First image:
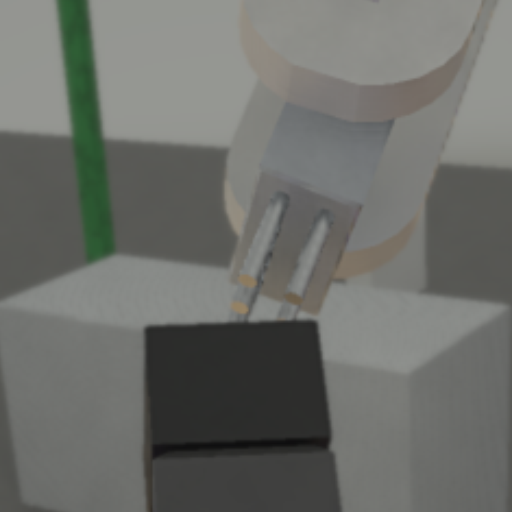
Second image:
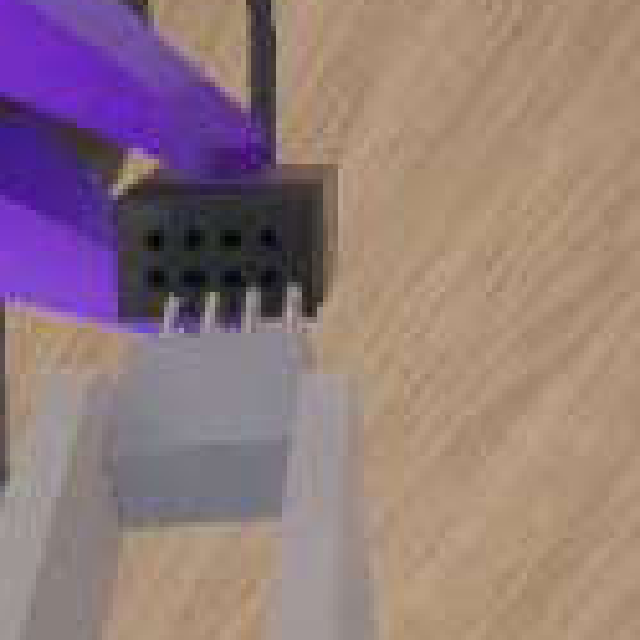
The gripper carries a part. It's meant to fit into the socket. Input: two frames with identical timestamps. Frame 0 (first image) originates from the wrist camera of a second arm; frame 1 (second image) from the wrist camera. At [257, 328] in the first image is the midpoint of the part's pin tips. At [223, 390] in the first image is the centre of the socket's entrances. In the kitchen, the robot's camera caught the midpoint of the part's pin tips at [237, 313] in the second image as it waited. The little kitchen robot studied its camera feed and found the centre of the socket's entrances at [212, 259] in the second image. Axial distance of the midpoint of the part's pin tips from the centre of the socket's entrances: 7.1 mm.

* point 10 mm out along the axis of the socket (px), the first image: [212, 271]
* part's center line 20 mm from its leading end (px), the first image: [335, 132]
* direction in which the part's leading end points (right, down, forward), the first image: [-0.31, 0.85, -0.42]
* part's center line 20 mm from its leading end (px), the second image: [209, 465]
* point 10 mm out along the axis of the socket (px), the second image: [193, 282]
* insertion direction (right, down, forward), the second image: [0.01, -0.23, 0.97]
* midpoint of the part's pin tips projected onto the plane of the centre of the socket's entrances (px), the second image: [249, 295]
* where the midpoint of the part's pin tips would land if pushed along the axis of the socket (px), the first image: [266, 412]
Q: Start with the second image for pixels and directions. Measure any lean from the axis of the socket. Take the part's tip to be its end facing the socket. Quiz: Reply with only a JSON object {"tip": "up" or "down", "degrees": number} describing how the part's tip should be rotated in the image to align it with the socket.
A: {"tip": "down", "degrees": 23.4}
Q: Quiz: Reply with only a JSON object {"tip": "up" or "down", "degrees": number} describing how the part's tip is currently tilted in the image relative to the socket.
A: {"tip": "up", "degrees": 23.4}
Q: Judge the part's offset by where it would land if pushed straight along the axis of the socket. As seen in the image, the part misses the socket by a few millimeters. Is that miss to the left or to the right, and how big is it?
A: To the right, 3.3 mm
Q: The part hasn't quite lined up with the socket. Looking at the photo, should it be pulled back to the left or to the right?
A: It should be pulled back to the left.
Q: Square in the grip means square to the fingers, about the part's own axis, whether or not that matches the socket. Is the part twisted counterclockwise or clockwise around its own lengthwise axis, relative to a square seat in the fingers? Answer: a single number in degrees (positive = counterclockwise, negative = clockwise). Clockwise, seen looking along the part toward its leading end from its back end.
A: +6.1
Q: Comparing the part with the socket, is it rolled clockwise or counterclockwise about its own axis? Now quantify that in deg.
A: counterclockwise, 6.1°
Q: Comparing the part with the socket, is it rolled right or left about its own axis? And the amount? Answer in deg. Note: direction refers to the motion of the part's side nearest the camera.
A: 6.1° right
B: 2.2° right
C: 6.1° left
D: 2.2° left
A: C
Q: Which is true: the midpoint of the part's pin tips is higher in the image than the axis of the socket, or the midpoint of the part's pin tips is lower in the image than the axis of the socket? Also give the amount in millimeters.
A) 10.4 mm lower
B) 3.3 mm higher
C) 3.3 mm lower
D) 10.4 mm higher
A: C
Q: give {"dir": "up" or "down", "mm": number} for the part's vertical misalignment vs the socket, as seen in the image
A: {"dir": "down", "mm": 3.3}
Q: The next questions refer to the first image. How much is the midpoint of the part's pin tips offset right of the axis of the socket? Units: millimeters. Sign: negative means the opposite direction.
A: +2.9
